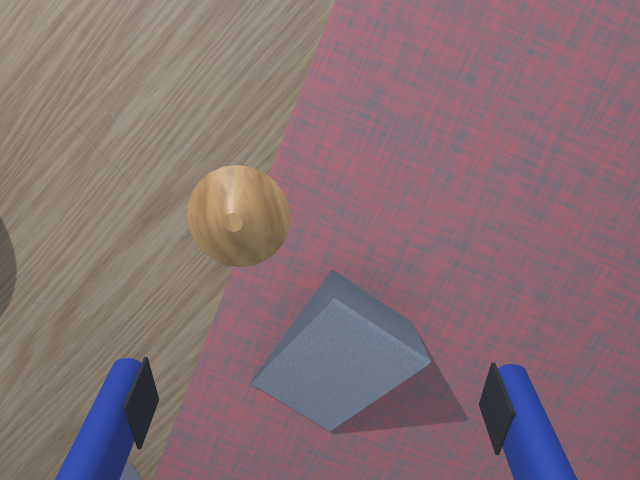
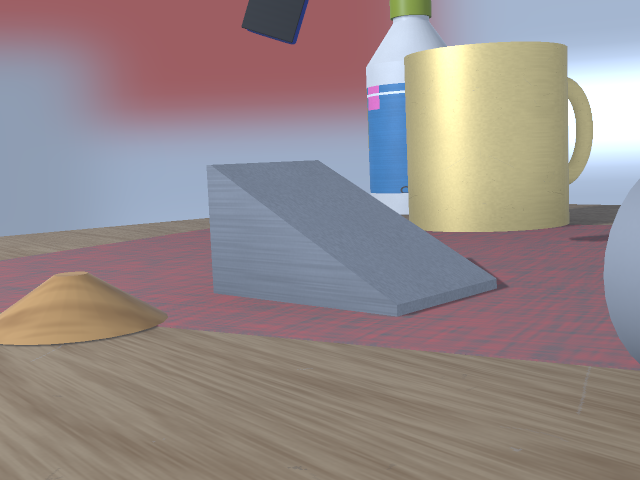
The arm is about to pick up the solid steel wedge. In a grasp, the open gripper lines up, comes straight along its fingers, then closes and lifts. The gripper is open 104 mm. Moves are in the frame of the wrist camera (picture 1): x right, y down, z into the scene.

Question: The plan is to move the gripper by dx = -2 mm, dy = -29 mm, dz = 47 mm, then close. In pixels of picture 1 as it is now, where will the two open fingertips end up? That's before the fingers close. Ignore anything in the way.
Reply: (190, 274) and (439, 278)

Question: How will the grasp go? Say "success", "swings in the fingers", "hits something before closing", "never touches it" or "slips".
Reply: slips

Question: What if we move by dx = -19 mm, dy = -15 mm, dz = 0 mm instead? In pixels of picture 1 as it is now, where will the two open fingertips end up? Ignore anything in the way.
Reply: (92, 331) and (422, 336)

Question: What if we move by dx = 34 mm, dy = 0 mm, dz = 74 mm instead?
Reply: (282, 331) and (501, 335)

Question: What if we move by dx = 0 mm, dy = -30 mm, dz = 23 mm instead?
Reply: (176, 278) and (461, 282)

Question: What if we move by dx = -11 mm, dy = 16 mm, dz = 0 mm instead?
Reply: (120, 428) and (450, 433)

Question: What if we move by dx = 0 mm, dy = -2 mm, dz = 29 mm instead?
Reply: (181, 349) and (456, 353)

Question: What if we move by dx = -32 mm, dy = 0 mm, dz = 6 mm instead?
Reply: (64, 372) and (381, 377)
